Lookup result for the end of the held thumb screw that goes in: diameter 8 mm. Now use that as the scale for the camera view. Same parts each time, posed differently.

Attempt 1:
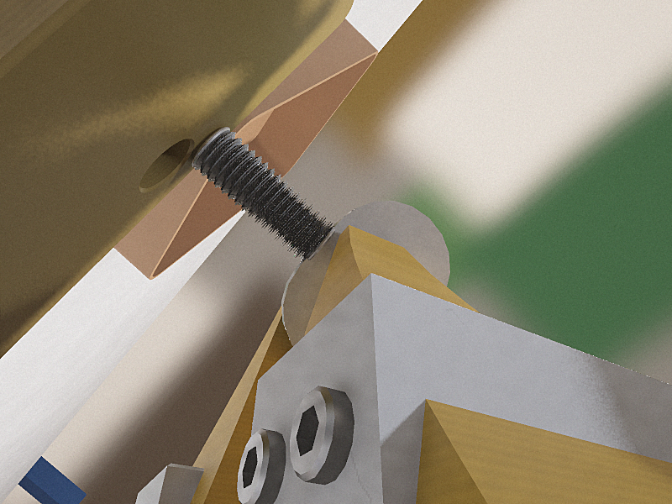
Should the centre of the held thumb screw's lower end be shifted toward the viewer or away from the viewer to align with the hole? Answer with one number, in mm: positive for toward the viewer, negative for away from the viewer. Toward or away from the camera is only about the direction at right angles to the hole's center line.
6.2

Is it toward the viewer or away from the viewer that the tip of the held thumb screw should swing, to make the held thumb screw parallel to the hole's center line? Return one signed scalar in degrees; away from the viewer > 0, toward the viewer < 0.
2

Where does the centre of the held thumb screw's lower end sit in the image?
(209,146)

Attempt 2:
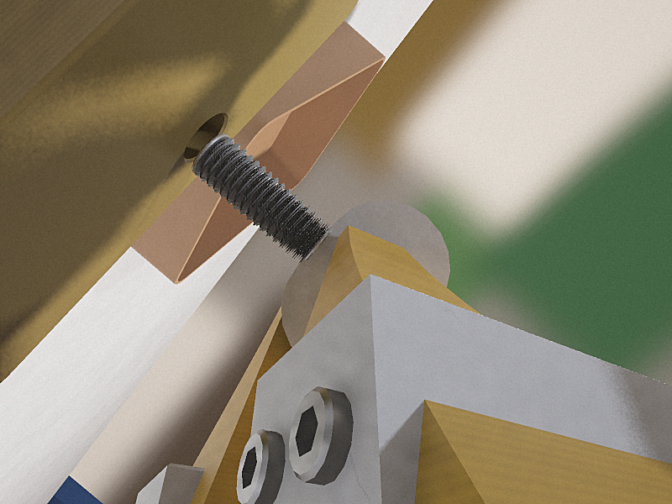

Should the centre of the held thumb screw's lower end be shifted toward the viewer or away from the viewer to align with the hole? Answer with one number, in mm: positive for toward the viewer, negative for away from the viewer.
-0.5

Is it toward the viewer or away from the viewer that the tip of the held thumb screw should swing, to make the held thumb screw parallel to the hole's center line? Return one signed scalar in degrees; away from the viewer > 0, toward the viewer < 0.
0

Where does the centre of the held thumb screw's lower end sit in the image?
(209,152)
